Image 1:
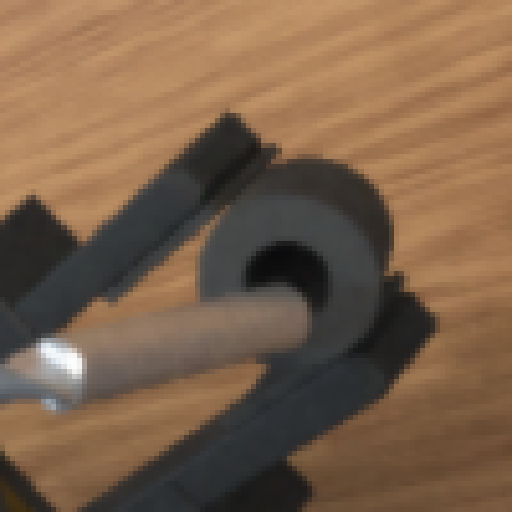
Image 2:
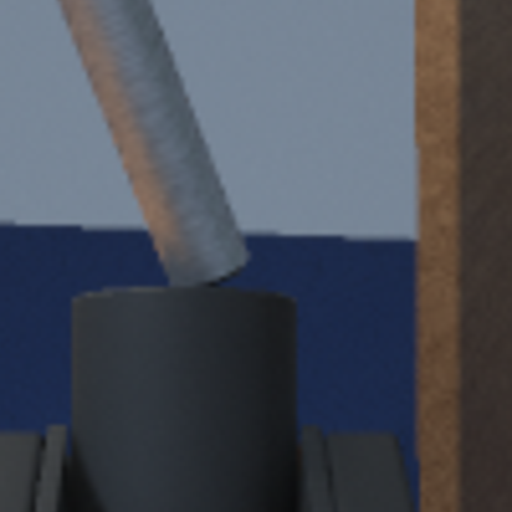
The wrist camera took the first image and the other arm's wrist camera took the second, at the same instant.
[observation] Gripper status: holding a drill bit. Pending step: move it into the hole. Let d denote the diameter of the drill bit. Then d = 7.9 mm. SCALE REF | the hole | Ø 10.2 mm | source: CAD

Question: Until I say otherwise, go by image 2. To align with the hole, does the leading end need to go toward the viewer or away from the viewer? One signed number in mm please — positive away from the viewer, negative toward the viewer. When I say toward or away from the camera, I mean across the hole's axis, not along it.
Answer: 2.5

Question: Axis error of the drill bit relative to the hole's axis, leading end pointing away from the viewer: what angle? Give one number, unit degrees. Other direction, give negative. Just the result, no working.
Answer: 22

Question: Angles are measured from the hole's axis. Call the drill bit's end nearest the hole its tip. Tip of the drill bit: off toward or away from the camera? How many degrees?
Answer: Away, 22°

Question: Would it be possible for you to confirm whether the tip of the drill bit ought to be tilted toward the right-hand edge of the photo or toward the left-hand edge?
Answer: It ought to be tilted toward the left-hand edge.

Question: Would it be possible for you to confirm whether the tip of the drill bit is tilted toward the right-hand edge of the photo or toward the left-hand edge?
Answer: It is tilted toward the right-hand edge.

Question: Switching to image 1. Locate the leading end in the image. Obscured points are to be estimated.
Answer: (285, 315)

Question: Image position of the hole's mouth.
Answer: (286, 282)

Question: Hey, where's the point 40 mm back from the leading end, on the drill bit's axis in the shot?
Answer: (54, 374)

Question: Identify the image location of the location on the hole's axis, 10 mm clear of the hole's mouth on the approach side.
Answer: (277, 300)

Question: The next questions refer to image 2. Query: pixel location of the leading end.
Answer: (213, 278)

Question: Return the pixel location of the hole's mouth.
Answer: (184, 299)

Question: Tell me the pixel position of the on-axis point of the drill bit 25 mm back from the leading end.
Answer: (116, 32)

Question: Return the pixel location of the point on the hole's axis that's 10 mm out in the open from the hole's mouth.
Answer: (184, 196)

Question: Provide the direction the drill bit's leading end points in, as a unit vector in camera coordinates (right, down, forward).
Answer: [0.36, 0.91, 0.21]

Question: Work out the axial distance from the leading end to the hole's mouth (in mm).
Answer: 1.7 mm

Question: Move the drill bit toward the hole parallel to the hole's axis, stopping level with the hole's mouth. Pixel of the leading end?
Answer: (213, 296)

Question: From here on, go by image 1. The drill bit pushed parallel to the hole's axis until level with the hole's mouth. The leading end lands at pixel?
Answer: (287, 312)

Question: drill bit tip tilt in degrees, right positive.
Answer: 30
